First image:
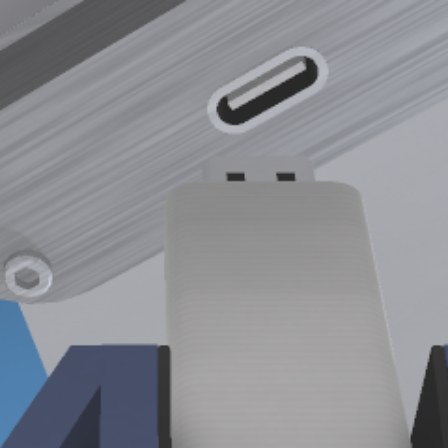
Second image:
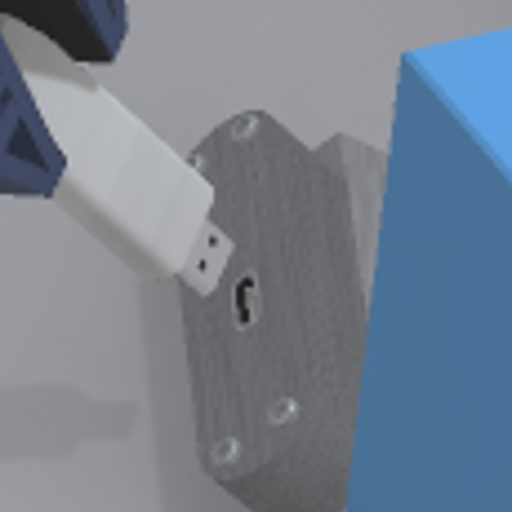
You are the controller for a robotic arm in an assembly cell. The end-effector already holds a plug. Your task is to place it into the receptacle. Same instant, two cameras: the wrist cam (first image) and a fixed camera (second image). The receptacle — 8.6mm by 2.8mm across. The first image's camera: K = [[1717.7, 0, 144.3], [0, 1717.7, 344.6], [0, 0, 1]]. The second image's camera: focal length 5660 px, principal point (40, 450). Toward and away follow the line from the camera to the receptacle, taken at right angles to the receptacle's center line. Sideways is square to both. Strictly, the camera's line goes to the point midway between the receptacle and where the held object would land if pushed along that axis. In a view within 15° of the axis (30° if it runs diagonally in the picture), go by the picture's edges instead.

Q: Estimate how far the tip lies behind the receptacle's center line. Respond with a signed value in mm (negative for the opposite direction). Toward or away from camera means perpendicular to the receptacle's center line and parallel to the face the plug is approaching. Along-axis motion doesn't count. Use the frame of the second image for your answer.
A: -2.8
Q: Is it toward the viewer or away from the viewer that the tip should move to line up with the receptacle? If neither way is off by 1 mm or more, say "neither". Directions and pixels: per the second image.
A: away
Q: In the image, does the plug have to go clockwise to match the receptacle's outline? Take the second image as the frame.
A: No.
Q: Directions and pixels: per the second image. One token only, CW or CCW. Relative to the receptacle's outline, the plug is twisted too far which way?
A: CW
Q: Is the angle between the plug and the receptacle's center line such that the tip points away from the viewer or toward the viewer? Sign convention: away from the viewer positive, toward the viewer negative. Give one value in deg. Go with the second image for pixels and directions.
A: 1
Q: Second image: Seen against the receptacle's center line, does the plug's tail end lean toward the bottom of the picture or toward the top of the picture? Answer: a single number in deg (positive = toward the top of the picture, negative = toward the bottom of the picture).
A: 1
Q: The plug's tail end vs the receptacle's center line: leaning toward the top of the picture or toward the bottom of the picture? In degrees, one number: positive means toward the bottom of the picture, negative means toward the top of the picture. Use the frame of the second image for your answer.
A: -1
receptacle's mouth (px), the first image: (267, 90)
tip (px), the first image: (257, 168)
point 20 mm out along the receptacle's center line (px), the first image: (281, 224)
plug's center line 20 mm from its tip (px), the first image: (273, 324)
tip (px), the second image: (218, 270)
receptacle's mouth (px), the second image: (245, 300)
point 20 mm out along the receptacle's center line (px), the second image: (136, 207)
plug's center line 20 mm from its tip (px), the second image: (110, 173)
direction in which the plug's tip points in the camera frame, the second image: [0.65, 0.56, 0.52]
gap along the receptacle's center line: 7.4 mm
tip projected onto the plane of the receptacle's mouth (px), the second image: (258, 304)
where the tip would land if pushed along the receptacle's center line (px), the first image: (253, 121)
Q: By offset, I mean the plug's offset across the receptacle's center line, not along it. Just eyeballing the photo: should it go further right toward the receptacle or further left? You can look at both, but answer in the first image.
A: It should go further right.
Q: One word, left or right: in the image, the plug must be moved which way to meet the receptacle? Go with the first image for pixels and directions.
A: right
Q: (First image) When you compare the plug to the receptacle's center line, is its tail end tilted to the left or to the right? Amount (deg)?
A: 1° right
